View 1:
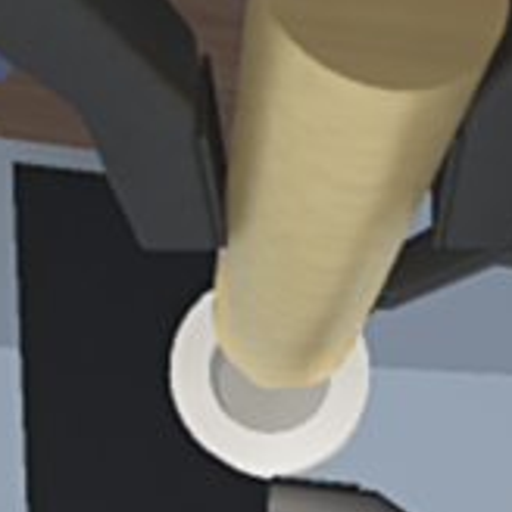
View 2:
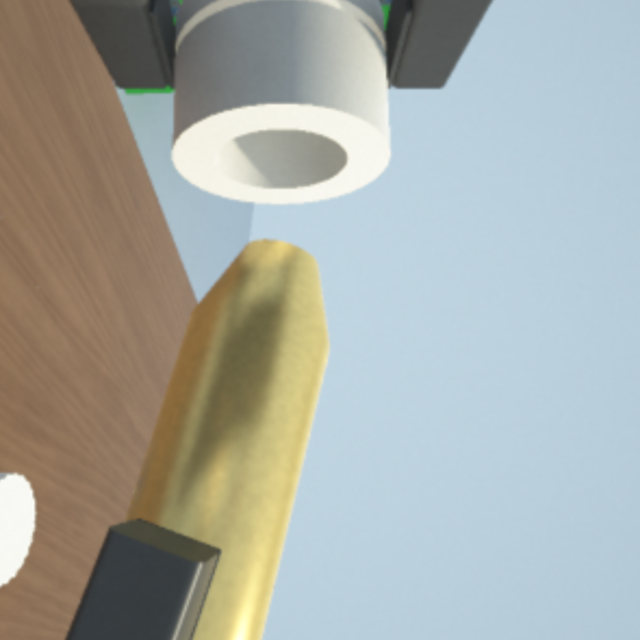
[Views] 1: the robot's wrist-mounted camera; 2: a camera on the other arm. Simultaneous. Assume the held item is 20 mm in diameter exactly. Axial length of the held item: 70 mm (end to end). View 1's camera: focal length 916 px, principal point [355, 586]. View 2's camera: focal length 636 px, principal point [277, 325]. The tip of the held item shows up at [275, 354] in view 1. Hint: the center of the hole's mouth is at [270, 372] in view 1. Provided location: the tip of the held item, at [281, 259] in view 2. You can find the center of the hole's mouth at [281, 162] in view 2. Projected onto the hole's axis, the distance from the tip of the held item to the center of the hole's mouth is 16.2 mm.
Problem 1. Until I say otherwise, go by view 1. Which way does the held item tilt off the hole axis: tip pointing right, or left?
Left

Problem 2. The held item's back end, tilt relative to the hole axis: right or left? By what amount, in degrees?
10 degrees right

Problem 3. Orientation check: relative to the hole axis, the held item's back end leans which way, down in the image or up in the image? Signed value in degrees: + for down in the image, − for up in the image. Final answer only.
-14

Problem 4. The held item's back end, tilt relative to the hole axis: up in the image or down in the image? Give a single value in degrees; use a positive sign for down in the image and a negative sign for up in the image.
-14

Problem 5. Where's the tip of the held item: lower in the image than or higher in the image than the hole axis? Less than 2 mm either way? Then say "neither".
neither

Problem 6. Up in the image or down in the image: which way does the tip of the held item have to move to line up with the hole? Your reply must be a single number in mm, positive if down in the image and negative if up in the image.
0.0
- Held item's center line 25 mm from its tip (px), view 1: [299, 271]
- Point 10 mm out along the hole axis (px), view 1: [266, 362]
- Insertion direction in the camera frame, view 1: [-0.03, -0.07, 1.00]
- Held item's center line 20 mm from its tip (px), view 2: [245, 387]
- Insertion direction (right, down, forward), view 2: [-0.01, -0.98, 0.20]
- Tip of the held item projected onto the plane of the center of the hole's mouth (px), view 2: [280, 156]
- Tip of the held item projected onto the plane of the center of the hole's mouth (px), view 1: [281, 372]
